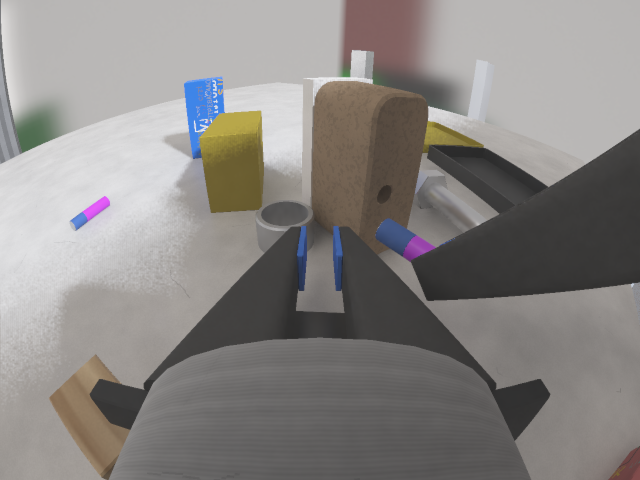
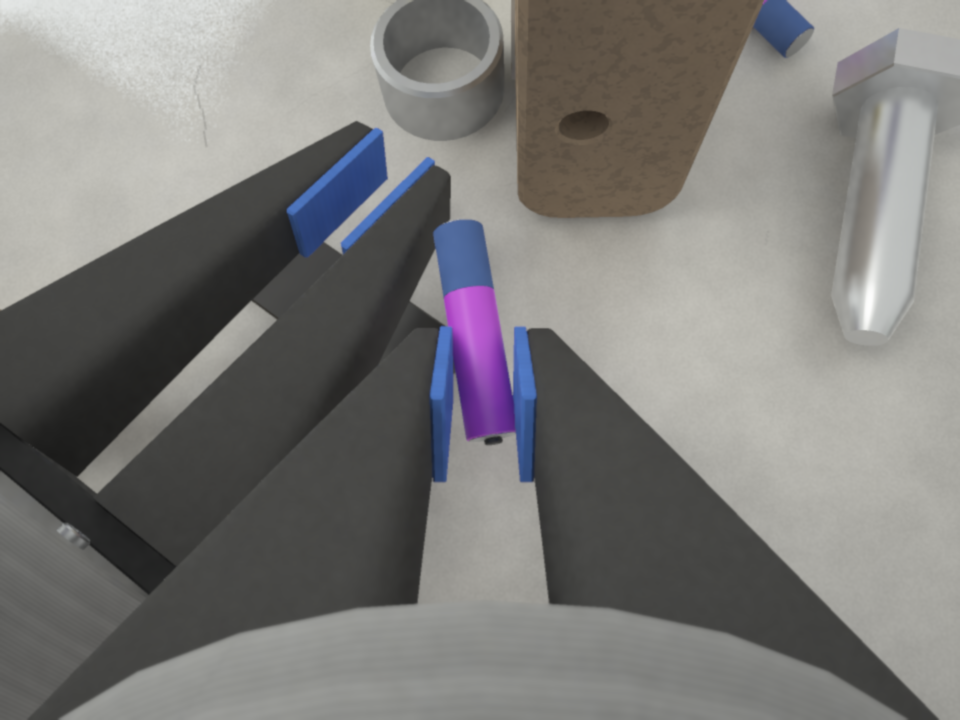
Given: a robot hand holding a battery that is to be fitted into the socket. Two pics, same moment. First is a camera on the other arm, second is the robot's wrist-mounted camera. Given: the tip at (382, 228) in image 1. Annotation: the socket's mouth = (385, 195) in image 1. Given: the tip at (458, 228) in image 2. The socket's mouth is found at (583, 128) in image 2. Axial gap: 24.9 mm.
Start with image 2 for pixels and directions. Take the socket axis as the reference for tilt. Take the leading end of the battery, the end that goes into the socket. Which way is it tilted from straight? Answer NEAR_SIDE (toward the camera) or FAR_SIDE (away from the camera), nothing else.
NEAR_SIDE
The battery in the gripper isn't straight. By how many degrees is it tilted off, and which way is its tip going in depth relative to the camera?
5.1°, tip toward the camera
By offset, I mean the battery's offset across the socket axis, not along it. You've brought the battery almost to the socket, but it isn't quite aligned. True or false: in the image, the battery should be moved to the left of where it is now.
False
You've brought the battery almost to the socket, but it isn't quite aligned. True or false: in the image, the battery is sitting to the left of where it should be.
True
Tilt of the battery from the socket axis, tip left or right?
left
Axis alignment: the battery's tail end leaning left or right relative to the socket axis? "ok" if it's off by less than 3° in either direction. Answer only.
right
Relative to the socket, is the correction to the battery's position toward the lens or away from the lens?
Away from the lens
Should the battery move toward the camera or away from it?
away
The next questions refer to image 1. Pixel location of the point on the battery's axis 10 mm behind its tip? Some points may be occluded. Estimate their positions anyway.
(401, 240)
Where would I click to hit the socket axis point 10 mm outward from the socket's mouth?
(399, 203)
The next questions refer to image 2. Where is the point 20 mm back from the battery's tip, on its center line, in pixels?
(473, 320)
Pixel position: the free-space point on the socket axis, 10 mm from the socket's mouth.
(585, 168)
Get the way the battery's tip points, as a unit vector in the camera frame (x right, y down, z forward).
[-0.16, -0.96, 0.21]
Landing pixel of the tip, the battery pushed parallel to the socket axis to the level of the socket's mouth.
(459, 125)
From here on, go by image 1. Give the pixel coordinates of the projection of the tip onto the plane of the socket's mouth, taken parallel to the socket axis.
(345, 203)
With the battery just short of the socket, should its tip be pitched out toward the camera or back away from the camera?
Back away from the camera
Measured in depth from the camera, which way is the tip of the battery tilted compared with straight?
Toward the camera
